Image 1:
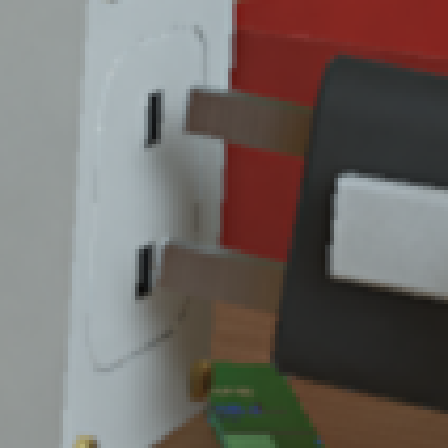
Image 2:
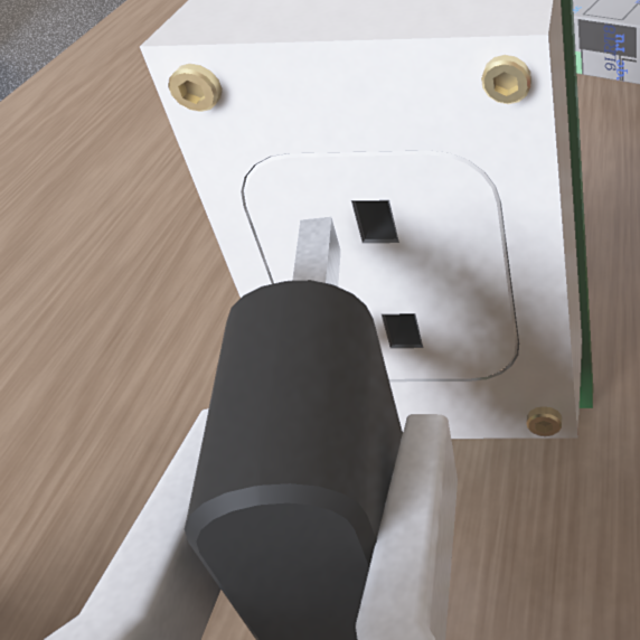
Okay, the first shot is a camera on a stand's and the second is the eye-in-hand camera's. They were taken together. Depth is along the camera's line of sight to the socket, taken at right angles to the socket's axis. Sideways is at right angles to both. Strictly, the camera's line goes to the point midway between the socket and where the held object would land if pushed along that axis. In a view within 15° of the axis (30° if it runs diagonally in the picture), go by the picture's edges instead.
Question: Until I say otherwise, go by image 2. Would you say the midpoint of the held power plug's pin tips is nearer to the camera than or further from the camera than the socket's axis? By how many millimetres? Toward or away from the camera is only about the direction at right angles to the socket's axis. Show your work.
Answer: Image 2: tip at x=337, y=288, socket at x=389, y=279
Image 1: tip at x=172, y=184, socket at x=149, y=195
Let g be the gap along the axis, d the offset away from image 2's camera, and s the offset to the right in image 2
s ≈ -6.6 mm
In image 2 it looks 3.2 mm out along the axis: 0.7 g + 0.72 d + 0.03 s = 3.2
In image 1 it looks 2.9 mm out along the axis: 0.92 g - 0.07 d + 0.38 s = 2.9
Solving: g = 5.8 mm, d = -0.9 mm
Answer: nearer, 0.9 mm
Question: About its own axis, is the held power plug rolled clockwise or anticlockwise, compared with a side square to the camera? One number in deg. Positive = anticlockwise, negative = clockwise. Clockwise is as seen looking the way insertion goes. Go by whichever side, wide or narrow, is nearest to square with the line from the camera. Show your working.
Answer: Across its tip, its midline runs from x=323, y=289 to x=351, y=286
Square to the camera, that would run from x=322, y=287 to x=352, y=288
So it's rolled about 14° anticlockwise
Answer: 14
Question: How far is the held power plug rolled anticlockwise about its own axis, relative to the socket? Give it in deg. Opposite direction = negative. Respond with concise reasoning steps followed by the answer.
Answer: Across its tip, its midline runs from x=323, y=289 to x=351, y=286
Matched to the socket, that would run from x=323, y=290 to x=351, y=286
So it's rolled about 2° clockwise
Answer: -2
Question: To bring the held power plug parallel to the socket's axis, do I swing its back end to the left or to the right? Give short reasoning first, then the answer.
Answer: Tip at x=337, y=288
30 mm back along its center line: x=323, y=478
If it were straight, that would be at x=266, y=467
The difference has a component of 57.4 px to the right
At about 8.96 px/mm, that's 57.4 / 8.96 = 6.4 mm
Its back end leans asin(6.4 / 30) = 12° that way, so its tip points to the left
Answer: left
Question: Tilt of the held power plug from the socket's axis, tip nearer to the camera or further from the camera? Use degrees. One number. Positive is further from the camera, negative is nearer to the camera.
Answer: -1
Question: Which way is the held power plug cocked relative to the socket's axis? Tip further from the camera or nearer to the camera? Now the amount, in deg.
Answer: nearer, 1°
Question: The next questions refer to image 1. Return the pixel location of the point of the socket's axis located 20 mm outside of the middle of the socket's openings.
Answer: x=281, y=217
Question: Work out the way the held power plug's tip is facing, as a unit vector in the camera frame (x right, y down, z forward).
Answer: [-0.96, -0.18, 0.20]
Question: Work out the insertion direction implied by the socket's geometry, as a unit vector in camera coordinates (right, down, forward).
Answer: [-0.91, -0.10, 0.40]
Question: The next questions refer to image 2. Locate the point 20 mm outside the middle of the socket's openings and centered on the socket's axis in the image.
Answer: x=356, y=381
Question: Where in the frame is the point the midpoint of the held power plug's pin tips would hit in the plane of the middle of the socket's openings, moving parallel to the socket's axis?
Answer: x=348, y=261
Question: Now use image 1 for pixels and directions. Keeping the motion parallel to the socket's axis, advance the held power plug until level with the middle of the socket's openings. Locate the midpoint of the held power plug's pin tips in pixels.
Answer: x=134, y=177
